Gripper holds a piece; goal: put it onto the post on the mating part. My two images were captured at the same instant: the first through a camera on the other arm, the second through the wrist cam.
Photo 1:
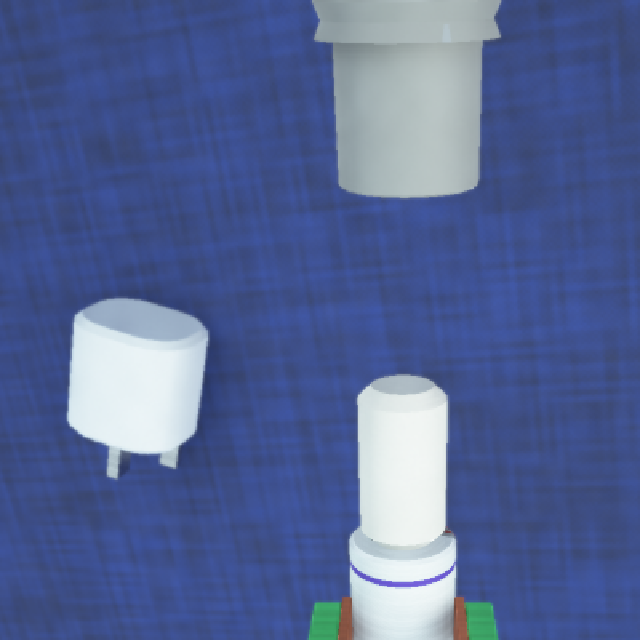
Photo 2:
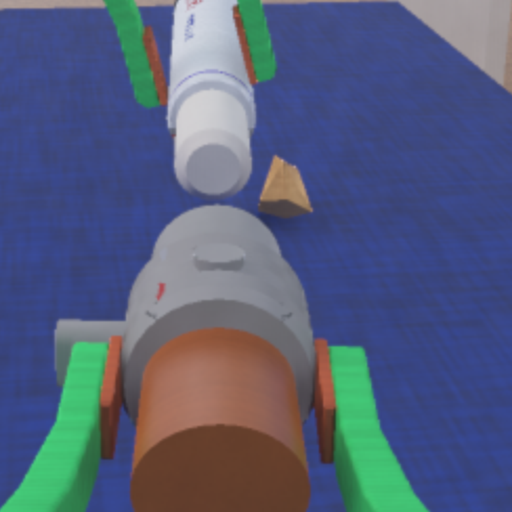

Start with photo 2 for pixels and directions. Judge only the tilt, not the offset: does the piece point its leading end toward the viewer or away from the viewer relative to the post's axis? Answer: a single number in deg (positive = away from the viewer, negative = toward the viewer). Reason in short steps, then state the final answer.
If it were straight, the piece would be seen about 26° from end-on
It's seen about 22° from end-on
Its back end leans 26 - 22 = 4° toward the viewer, so its leading end points away from the viewer
Answer: 4
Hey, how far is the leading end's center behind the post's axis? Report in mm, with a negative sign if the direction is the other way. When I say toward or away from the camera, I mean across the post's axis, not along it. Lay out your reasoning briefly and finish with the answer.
Photo 2: leading end at (216, 266), post at (213, 169)
Photo 1: leading end at (408, 183), post at (402, 384)
Let g be the gap along the axis, d the offset away from photo 2's camera, and s the offset to the right in photo 2
s ≈ 0.0 mm
In photo 2 it looks 14.7 mm out along the axis: 0.37 g + 0.93 d = 14.7
In photo 1 it looks 28.3 mm out along the axis: 0.95 g + 0.3 d + 0.06 s = 28.3
Solving: g = 28.4 mm, d = 4.5 mm
Answer: 4.5
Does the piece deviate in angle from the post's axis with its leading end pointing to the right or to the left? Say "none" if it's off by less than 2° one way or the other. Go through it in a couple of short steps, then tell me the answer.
Leading end at (216, 266)
50 mm back along its center line: (219, 432)
If it were straight, that would be at (223, 465)
The difference has a component of 3.0 px to the left
At about 8.93 px/mm, that's 3.0 / 8.93 = 0.3 mm
Its back end leans asin(0.3 / 50) = 0° that way
Answer: none
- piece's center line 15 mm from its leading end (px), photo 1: (407, 69)
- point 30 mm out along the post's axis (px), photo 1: (402, 175)
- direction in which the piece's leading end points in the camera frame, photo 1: [0.01, 0.89, 0.46]
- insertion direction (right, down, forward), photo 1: [0.00, 0.92, 0.39]
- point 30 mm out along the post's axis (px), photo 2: (215, 244)
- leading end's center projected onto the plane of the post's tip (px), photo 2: (214, 192)
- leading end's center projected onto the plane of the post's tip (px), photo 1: (408, 376)
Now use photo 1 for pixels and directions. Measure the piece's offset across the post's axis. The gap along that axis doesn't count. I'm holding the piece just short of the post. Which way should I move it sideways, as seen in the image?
Left.
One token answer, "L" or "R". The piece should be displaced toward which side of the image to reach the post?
L
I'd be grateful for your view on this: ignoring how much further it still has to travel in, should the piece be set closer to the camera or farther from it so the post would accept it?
closer
